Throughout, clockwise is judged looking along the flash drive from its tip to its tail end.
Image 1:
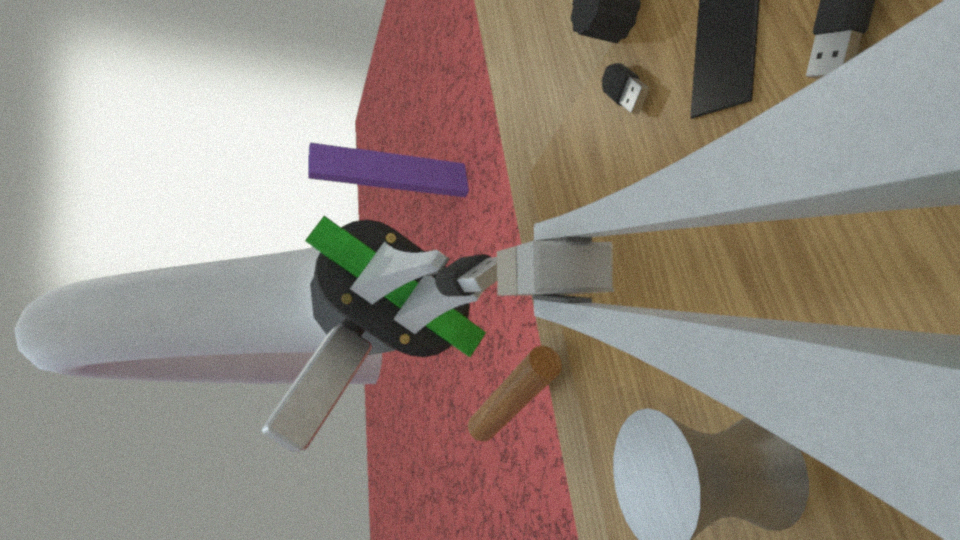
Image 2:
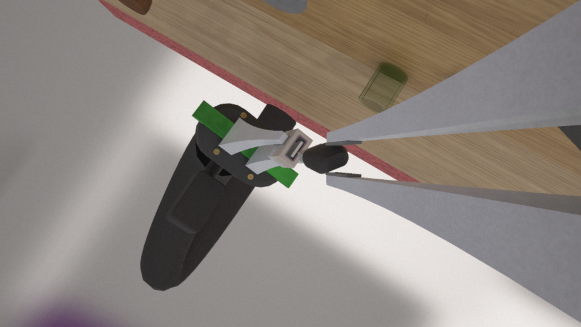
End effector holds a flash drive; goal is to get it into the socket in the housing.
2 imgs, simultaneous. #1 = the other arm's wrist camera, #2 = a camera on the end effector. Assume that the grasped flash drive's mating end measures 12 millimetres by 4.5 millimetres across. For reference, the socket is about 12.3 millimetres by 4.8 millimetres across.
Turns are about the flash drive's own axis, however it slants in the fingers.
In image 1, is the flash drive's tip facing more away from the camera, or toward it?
toward

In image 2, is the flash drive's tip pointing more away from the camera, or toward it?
away

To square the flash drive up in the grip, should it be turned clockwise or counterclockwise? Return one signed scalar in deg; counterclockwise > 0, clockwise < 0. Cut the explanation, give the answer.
21.3
